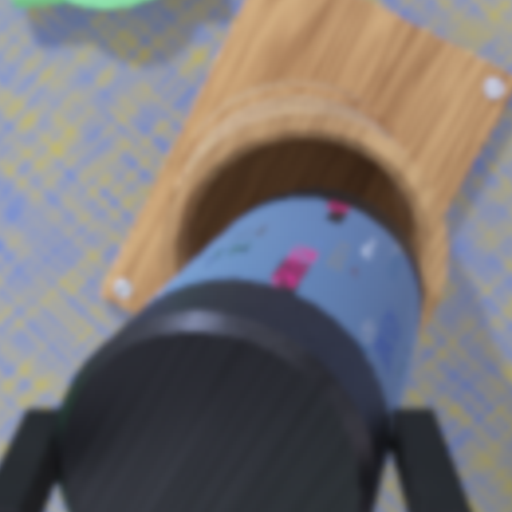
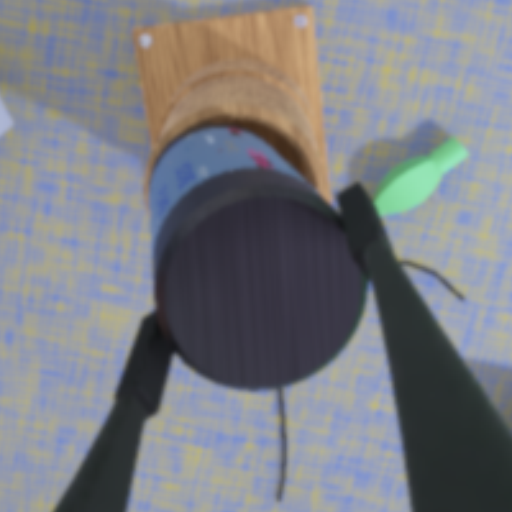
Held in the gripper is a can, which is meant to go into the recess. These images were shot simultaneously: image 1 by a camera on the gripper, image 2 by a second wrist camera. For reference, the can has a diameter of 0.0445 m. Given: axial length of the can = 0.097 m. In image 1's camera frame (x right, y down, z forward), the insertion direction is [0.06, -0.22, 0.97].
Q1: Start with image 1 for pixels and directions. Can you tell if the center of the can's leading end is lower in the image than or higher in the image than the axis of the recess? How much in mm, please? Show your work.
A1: Leading end at (318, 289), recess at (302, 257)
Gap along the axis ≈ 4.2 mm
Pushed straight in, it lands at (317, 284)
Its miss has a component of 27.2 px down in the image
Scale that way ≈ 4.52 px/mm
Offset = 27.2 / 4.52 = 6.0 mm
=> lower, 6.0 mm
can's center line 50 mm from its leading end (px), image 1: (273, 364)
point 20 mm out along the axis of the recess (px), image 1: (305, 279)
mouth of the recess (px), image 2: (234, 192)
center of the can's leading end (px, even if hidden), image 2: (215, 188)
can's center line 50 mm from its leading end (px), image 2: (235, 229)
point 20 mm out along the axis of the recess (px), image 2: (232, 215)
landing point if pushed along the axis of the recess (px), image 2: (216, 183)

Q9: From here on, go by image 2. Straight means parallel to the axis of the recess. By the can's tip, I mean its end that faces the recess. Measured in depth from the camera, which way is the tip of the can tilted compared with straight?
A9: Away from the camera
